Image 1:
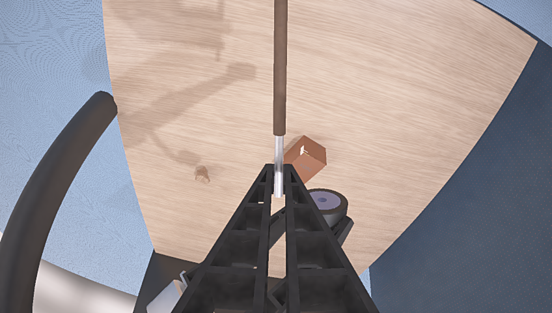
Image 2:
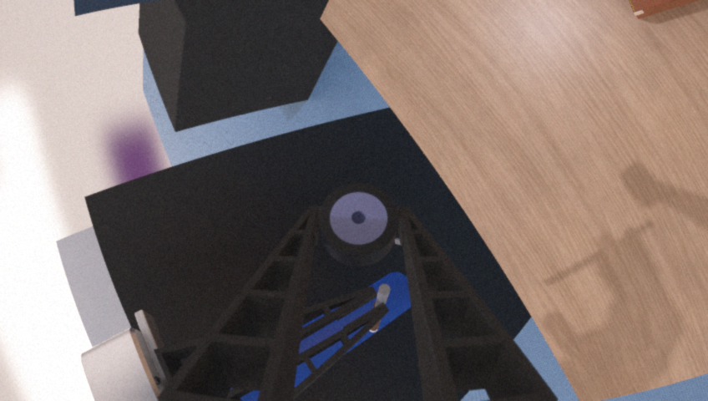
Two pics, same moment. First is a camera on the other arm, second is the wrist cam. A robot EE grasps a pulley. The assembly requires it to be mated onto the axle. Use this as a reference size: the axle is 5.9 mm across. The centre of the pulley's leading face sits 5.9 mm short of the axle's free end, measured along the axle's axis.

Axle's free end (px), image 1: [278, 195]
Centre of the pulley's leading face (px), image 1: [322, 199]
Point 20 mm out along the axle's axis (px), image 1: [277, 219]
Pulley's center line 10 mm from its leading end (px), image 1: [321, 211]
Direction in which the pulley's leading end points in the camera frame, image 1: [0.01, -0.93, -0.36]
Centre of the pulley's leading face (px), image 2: [358, 232]
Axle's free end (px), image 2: [384, 289]
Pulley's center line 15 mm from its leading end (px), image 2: [358, 220]
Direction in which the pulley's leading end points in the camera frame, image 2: [0.01, 0.46, 0.89]
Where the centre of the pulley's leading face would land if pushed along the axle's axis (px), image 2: [358, 236]
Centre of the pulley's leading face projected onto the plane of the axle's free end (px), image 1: [322, 192]
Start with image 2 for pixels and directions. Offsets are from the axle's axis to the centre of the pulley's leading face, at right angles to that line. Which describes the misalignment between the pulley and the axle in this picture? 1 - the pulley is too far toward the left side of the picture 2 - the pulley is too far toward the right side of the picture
1
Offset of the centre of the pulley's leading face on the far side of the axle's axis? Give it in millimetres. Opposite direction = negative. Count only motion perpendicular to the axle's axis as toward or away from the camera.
27.8
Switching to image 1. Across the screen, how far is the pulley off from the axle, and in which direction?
31.4 mm to the right
